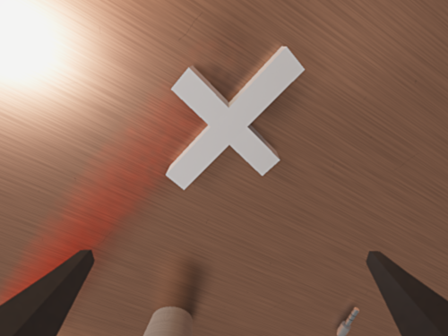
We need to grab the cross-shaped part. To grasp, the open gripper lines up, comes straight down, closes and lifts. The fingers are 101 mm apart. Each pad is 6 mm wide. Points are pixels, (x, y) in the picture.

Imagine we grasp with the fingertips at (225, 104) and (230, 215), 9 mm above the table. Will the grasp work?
No.
